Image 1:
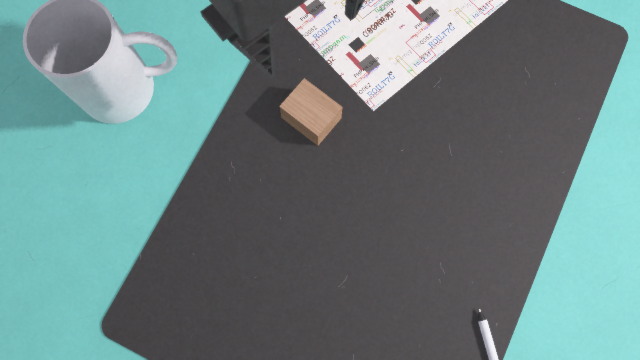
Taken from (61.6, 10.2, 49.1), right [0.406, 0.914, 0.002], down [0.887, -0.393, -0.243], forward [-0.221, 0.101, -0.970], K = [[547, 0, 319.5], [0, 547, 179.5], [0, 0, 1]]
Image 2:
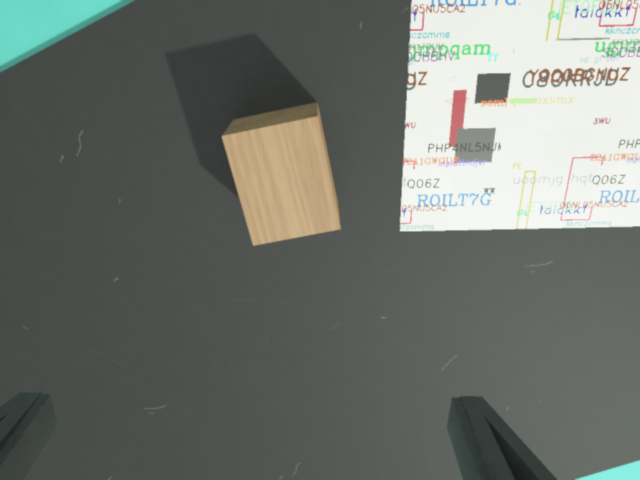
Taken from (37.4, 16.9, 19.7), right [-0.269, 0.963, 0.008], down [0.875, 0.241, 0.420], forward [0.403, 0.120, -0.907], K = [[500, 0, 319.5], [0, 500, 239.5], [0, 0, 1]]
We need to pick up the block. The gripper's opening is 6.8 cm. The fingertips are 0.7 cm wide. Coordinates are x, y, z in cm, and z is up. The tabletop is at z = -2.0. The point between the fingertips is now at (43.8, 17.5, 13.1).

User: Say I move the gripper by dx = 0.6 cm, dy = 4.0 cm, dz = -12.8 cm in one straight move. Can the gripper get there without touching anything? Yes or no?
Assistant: No

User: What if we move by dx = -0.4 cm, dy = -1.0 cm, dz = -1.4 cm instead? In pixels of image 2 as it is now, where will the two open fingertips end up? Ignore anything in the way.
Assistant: (34, 327) and (389, 331)

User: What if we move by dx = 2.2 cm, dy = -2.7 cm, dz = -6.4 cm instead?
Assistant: (60, 288) and (287, 290)

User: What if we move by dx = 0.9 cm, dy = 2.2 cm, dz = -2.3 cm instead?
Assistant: (202, 384) and (501, 387)

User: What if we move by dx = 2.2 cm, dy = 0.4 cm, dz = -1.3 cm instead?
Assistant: (94, 447) and (411, 449)
